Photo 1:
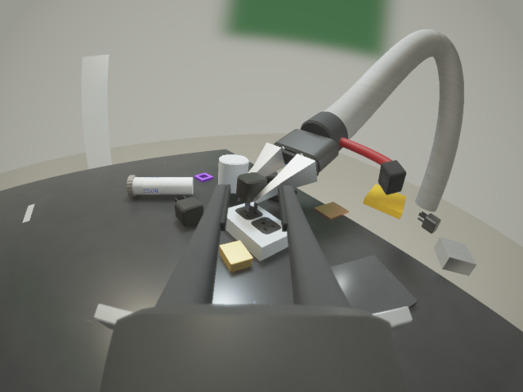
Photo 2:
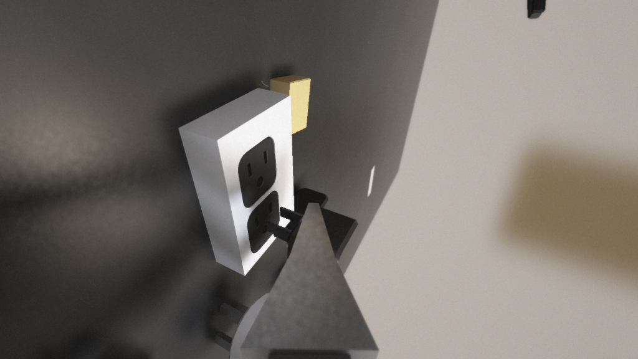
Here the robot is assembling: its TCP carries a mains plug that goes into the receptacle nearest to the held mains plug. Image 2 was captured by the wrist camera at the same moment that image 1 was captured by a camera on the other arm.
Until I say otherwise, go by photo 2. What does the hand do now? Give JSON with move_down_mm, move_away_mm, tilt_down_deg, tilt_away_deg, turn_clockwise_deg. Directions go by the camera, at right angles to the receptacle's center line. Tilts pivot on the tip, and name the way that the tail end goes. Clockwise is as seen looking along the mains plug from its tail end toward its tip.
{"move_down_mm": 0.3, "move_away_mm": -0.2, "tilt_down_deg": 0, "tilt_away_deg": 0, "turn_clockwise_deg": 0}
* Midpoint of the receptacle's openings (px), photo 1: [248, 212]
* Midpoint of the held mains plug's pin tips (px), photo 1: [249, 208]
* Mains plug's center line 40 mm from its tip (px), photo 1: [252, 179]
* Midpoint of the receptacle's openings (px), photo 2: [265, 221]
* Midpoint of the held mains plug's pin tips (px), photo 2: [274, 225]
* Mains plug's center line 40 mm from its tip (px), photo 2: [341, 251]
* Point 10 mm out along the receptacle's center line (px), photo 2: [280, 228]
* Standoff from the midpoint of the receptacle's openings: 6.0 mm
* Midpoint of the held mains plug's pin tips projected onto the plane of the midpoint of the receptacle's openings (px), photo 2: [265, 221]
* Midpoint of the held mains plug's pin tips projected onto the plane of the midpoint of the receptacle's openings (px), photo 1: [248, 212]
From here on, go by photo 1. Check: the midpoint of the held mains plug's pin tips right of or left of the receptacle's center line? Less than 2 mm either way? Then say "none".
none
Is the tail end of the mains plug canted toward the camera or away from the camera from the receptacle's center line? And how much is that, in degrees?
0 deg
